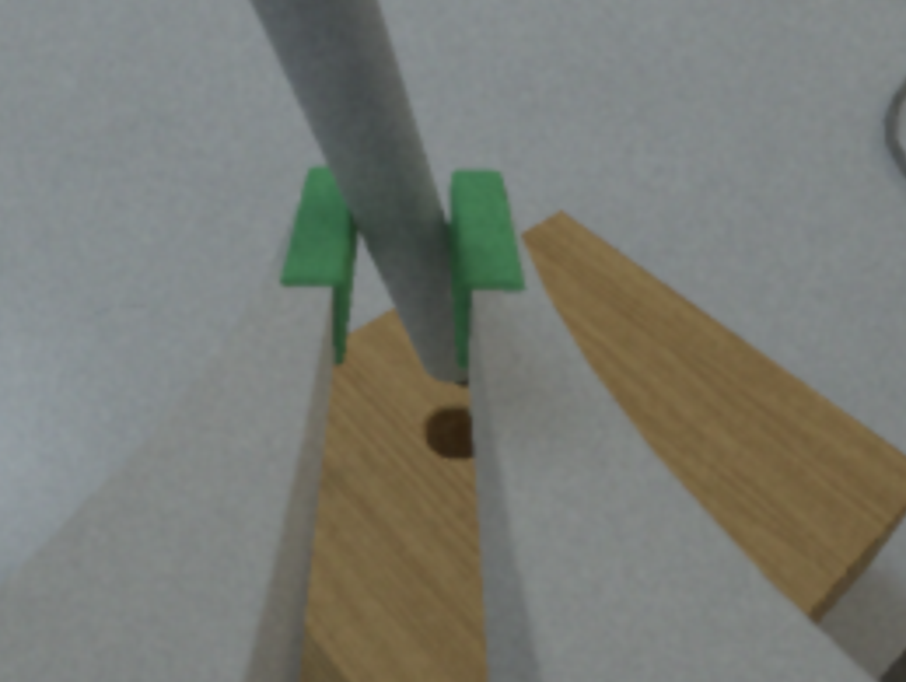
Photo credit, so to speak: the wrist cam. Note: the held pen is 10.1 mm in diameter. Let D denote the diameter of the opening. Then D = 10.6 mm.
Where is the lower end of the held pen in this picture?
x=465, y=385

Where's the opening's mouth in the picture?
x=456, y=431

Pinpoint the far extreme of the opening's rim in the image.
x=459, y=406

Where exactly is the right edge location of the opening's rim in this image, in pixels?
x=487, y=436

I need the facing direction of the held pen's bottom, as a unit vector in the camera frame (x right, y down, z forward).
[0.21, 0.52, 0.83]

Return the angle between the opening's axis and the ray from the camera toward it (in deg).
36°

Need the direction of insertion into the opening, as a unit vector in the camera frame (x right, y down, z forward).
[-0.03, 0.75, 0.66]

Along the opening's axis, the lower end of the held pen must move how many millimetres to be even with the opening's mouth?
10.7 mm

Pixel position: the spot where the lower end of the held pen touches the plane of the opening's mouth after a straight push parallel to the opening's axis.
x=460, y=424

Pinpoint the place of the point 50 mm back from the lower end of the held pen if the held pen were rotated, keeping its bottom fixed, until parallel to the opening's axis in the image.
x=498, y=140

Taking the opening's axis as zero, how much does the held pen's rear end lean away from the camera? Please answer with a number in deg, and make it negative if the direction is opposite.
-19

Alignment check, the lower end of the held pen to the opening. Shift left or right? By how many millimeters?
Left, 0.5 mm

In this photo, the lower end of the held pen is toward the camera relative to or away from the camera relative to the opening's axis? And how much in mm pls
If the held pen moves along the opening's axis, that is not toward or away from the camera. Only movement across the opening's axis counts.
Away, 1.6 mm

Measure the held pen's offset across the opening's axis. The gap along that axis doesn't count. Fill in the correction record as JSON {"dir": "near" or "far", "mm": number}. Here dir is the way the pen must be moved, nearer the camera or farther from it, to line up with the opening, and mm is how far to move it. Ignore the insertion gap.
{"dir": "near", "mm": 1.6}

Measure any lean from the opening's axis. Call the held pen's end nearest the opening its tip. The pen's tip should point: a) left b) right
a
